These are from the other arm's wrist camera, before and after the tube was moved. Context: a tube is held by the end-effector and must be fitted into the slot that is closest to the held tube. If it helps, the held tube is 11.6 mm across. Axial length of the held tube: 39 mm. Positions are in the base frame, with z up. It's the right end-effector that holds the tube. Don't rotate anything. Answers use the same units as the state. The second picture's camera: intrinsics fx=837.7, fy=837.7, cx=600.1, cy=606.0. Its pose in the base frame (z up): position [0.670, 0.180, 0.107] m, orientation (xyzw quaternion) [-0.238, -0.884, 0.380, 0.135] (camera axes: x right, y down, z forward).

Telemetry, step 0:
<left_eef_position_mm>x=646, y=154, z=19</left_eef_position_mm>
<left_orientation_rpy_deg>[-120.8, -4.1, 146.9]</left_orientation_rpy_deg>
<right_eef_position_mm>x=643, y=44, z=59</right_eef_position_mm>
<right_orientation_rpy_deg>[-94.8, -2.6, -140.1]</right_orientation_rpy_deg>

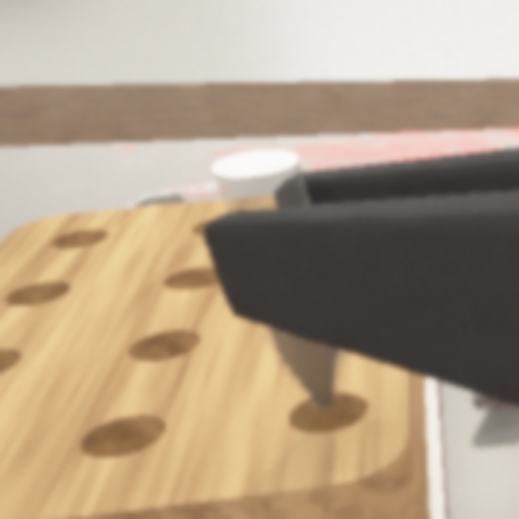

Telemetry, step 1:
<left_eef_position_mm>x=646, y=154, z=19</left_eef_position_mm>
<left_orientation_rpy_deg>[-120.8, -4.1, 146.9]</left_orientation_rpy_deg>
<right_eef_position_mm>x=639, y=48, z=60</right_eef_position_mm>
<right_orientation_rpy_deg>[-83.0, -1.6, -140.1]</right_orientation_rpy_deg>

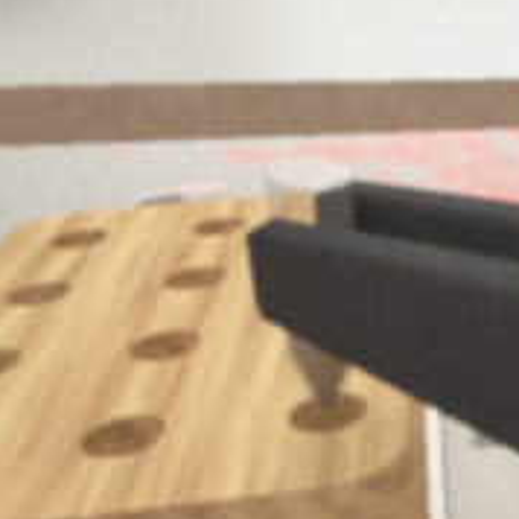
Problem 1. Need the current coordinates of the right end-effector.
x=639, y=48, z=60
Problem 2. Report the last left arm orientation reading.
[-120.8, -4.1, 146.9]
